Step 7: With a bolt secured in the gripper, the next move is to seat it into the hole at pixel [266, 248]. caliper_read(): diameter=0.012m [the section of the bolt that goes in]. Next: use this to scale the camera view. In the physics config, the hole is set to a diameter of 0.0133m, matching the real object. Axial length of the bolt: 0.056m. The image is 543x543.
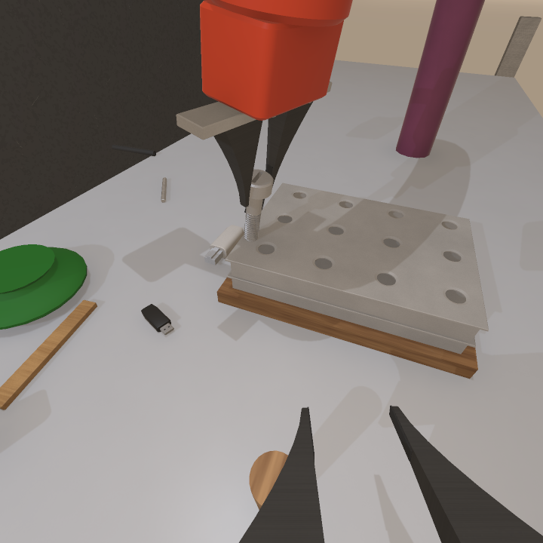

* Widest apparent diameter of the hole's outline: 17 px
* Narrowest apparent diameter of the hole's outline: 10 px
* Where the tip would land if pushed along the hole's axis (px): (250, 237)
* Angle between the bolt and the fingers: 0°
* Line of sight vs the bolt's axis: 48°
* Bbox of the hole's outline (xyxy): [258, 243, 274, 253]
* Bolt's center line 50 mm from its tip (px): (256, 184)
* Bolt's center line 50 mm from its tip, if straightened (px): (249, 180)
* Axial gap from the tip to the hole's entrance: 0.9 mm
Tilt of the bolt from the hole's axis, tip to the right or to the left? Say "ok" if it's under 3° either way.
Left
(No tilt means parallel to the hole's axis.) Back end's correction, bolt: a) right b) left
b
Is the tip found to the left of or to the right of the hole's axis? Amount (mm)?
Left, 12.5 mm
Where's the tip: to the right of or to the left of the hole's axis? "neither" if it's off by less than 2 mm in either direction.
Left
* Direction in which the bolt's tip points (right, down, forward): [-0.13, 0.66, 0.74]
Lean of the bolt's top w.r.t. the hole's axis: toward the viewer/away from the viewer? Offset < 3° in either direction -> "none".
Toward
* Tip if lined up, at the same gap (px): (266, 247)
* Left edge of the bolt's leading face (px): (243, 236)
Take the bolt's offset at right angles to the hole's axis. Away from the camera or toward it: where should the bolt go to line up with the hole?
Toward it
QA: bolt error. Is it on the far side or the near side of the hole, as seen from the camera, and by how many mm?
Far side, 13.8 mm
